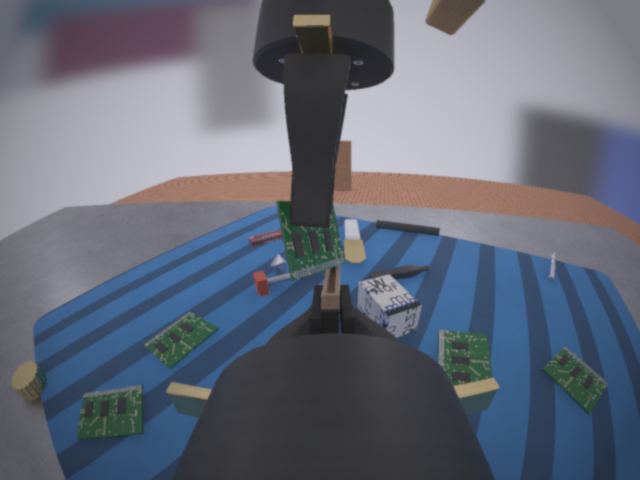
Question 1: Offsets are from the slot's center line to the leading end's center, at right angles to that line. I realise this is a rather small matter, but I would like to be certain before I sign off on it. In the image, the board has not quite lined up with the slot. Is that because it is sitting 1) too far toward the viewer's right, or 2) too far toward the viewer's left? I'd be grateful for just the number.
2
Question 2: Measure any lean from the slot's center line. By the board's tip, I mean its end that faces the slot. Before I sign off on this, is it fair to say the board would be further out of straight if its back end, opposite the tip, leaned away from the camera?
Yes
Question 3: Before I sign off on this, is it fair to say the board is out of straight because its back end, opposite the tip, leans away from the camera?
Yes
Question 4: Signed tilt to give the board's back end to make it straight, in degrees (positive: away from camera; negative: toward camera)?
-10°
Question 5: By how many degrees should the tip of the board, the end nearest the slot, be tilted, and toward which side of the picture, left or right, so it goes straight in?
10° to the left
